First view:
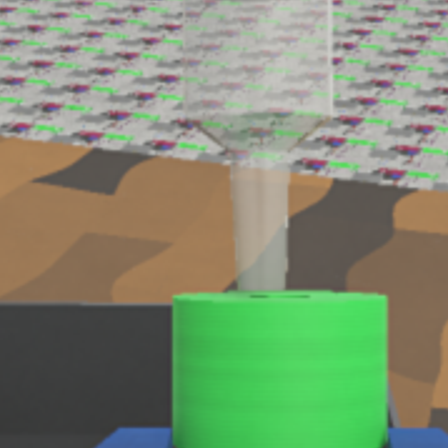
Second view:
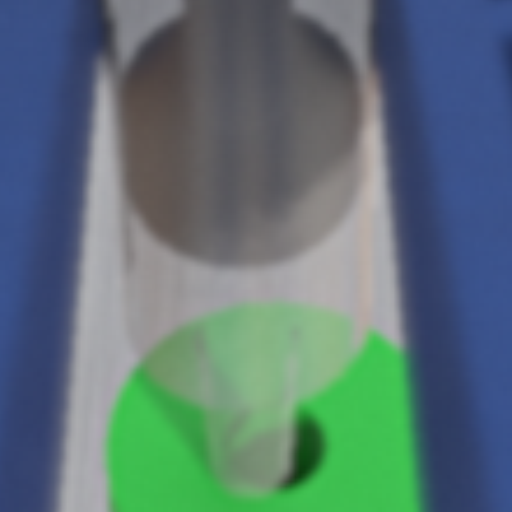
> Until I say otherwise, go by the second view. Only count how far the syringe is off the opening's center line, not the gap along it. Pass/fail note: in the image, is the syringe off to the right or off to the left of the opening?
Off to the left
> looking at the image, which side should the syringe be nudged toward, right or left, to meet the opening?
right
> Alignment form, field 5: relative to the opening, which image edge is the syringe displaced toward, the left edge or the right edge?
Left edge
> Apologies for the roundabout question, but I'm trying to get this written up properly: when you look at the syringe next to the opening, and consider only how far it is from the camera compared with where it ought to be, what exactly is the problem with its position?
It's too close to the camera
